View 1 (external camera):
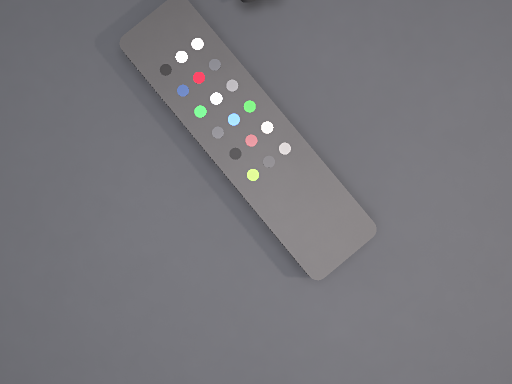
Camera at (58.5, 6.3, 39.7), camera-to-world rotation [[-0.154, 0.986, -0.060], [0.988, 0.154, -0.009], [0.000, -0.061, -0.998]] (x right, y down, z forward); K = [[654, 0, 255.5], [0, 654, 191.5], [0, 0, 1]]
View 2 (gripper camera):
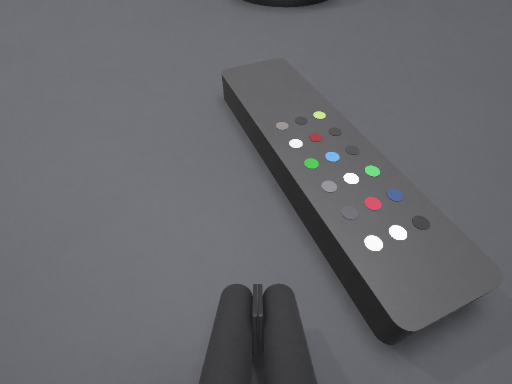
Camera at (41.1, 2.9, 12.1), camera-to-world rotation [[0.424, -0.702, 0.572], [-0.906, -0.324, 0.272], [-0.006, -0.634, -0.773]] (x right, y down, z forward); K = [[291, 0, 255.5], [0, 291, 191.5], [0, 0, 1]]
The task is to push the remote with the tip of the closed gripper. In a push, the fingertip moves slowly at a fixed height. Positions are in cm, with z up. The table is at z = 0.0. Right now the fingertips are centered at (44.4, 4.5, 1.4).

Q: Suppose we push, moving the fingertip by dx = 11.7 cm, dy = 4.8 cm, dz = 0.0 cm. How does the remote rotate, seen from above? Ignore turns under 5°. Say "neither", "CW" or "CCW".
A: CW

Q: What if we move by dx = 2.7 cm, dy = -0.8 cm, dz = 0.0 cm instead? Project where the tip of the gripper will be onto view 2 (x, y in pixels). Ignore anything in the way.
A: (302, 248)

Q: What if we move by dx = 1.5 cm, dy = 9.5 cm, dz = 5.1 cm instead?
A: (27, 93)
